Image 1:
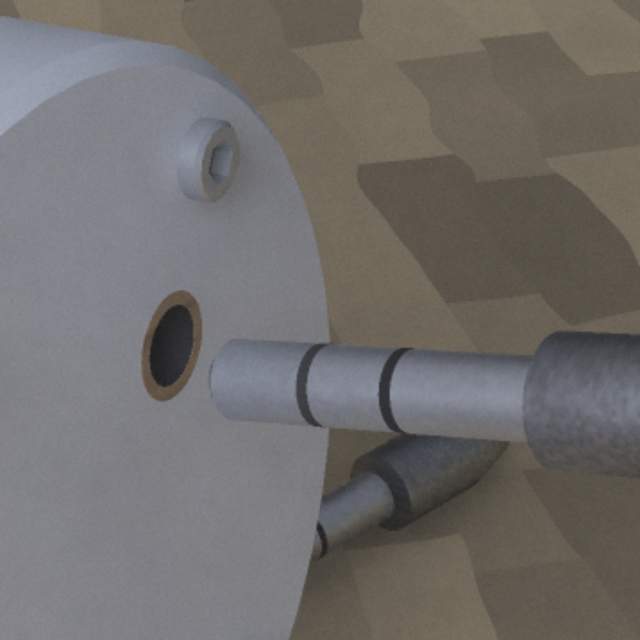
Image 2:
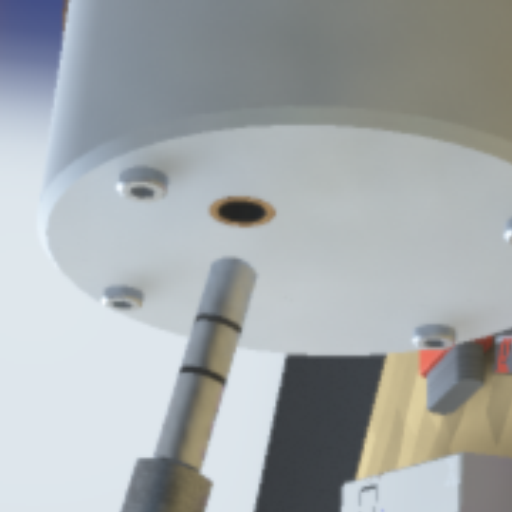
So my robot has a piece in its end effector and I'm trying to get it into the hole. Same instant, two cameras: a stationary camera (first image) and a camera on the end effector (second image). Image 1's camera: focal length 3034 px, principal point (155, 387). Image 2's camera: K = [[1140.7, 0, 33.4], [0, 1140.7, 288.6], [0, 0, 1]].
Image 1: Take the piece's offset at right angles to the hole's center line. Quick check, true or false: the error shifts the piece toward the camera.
True

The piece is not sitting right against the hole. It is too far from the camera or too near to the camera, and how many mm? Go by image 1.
Too near to the camera, by 2.2 mm.

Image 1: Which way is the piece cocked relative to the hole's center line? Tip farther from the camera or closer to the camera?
farther

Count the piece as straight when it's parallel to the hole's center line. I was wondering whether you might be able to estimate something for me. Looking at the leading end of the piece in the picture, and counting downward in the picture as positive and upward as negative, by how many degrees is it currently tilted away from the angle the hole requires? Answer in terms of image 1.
+8°

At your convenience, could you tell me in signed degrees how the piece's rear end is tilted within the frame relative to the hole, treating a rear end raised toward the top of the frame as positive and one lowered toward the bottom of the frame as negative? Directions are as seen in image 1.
+8°

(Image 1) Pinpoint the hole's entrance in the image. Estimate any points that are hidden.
(171, 345)

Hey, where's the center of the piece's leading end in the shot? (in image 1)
(225, 378)

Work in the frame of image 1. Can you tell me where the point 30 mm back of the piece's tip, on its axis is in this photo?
(559, 400)

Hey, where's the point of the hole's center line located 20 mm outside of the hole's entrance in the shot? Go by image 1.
(392, 397)

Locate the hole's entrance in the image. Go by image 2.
(241, 211)

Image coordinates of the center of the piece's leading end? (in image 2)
(236, 264)

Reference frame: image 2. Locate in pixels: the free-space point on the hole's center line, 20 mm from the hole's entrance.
(231, 349)

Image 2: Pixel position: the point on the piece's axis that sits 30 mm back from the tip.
(174, 472)

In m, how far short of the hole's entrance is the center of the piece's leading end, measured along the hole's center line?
0.0067 m

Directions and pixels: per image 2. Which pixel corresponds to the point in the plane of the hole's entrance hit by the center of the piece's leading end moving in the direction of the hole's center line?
(239, 220)

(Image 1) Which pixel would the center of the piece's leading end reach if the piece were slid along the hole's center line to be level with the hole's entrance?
(153, 361)

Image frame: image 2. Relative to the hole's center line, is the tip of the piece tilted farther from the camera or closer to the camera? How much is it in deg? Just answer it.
closer, 1°
